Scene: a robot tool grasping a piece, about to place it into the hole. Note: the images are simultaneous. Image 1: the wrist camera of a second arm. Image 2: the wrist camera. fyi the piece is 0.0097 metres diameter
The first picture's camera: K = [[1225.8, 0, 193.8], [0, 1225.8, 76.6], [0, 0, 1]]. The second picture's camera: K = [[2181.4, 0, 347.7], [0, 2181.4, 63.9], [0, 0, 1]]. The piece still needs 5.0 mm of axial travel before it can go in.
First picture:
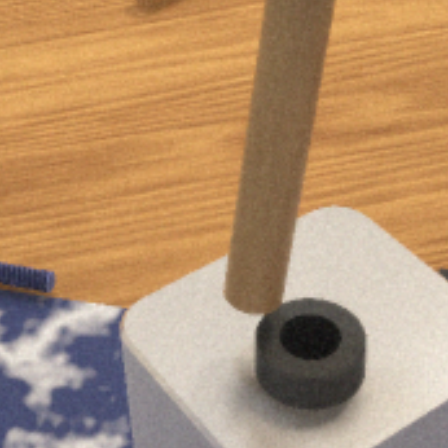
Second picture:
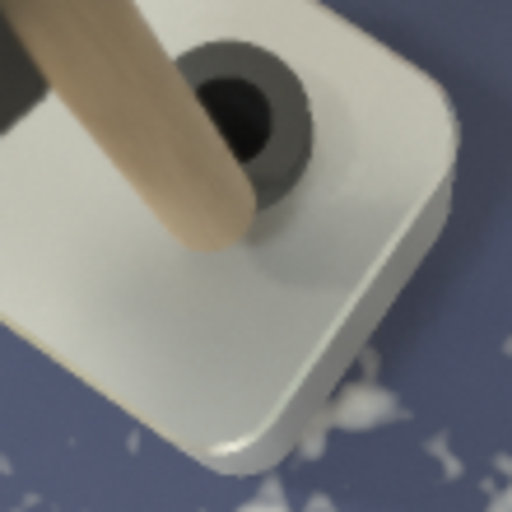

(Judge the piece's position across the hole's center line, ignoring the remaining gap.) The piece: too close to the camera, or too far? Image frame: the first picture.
Too far
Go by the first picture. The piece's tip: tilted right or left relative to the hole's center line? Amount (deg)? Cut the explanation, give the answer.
Left, 8.3°
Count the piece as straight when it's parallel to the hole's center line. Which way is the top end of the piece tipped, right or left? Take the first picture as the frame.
It's tipped right.
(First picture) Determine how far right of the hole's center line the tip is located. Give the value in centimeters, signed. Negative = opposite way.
-0.91
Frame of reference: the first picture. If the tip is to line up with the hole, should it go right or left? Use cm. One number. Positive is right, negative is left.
+0.91
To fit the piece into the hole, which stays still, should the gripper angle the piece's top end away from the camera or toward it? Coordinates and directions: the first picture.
Angle the top end 4.7 degrees toward the camera.
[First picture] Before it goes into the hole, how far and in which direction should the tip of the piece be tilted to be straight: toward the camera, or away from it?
4.7° away from the camera
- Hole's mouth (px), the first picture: [310, 336]
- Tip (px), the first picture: [253, 294]
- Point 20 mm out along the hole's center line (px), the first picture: [310, 244]
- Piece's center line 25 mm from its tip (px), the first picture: [273, 167]
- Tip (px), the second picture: [209, 206]
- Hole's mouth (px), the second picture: [226, 121]
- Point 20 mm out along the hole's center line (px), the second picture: [210, 77]
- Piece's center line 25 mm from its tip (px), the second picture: [153, 130]
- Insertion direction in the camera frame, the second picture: [0.02, 0.24, 0.97]
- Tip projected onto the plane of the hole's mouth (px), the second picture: [213, 215]
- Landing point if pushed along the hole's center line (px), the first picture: [253, 316]
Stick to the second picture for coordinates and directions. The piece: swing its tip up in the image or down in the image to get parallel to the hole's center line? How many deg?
Up, 6.4°
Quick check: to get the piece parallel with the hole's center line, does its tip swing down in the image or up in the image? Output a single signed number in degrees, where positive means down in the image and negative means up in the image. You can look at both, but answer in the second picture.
-6.4
